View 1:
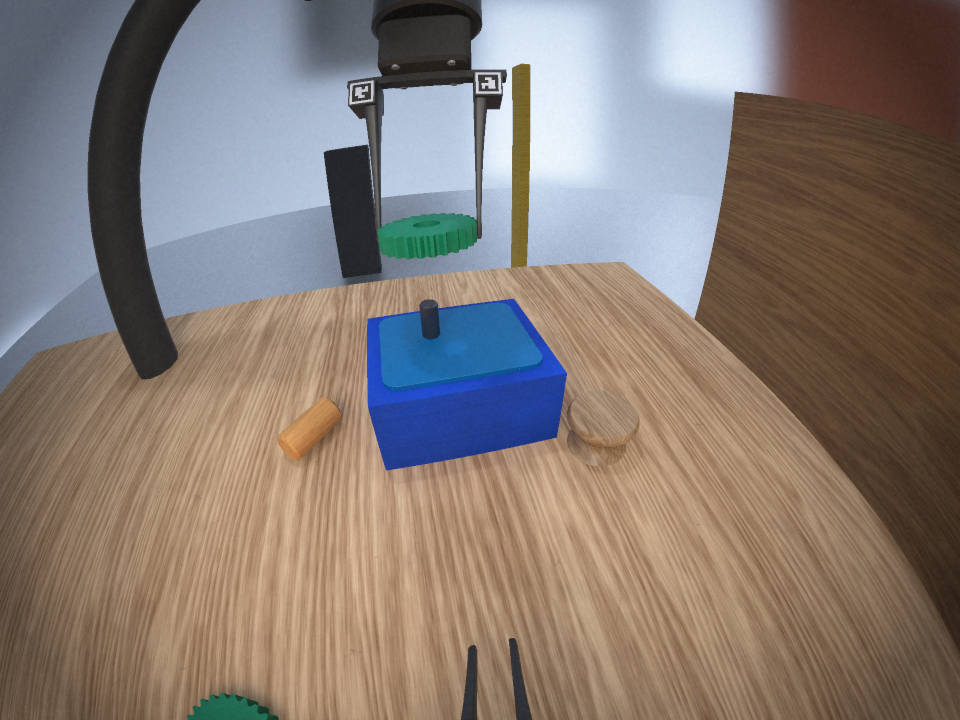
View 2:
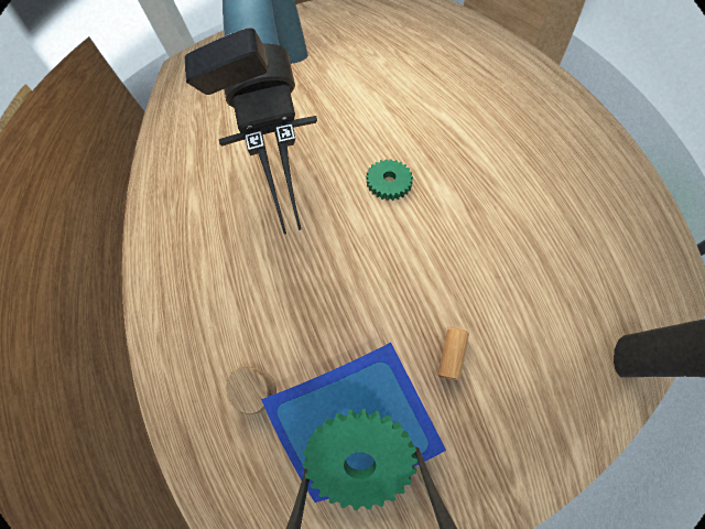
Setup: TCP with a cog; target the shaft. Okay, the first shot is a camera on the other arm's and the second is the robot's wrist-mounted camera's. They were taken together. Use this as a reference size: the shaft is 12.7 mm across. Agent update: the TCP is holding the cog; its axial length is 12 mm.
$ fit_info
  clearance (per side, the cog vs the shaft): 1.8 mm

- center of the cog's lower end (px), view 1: [428, 243]
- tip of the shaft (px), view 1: [428, 302]
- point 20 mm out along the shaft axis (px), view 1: [425, 275]
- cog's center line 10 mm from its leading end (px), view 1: [426, 227]
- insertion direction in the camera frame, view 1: [0.02, 0.81, 0.58]
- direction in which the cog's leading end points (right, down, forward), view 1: [0.05, 0.83, 0.56]
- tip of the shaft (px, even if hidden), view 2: [371, 442]
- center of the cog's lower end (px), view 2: [360, 457]
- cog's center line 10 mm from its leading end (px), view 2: [359, 464]
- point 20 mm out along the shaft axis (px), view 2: [371, 451]
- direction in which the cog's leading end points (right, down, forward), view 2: [0.04, 0.32, 0.95]
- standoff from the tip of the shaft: 44.0 mm
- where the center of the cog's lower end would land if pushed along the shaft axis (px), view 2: [363, 435]
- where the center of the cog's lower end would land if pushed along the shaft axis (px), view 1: [433, 306]

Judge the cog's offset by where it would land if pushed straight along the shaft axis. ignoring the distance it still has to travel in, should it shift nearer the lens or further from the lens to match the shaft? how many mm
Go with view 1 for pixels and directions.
further from the lens, 6.8 mm

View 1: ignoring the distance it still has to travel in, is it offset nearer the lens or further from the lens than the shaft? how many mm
nearer the lens, 6.8 mm

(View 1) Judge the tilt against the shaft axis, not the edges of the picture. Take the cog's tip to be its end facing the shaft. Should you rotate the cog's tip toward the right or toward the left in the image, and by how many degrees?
Toward the left, 1.8°

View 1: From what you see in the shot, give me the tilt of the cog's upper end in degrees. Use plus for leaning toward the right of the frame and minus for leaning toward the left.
-1.8°

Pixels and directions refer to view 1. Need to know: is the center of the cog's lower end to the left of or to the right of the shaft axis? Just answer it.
right

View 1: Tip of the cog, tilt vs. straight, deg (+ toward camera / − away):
1.7°

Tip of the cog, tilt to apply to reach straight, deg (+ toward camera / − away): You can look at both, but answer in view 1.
-1.7°
